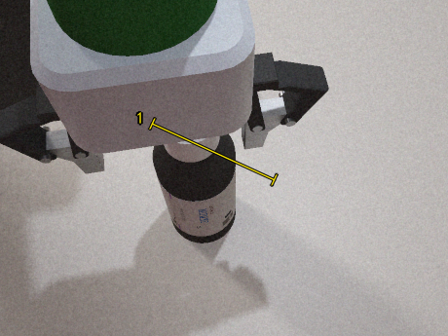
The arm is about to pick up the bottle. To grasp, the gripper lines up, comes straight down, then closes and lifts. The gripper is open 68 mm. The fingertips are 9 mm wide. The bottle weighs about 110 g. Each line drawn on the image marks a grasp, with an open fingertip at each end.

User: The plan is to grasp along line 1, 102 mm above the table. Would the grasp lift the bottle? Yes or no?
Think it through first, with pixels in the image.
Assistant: Open fingertips: [152, 123] and [274, 179]
Way in: clear.
The fingers overlap it by 21 mm from their tips.
Width at the pads: 31 mm
Once gripped, the pads press on it head-on.
Weight: about 110 g
Center of mass: [198, 179], 1 mm horizontally from the middle of where it's gripped
The pads can hold that.
Answer: Yes
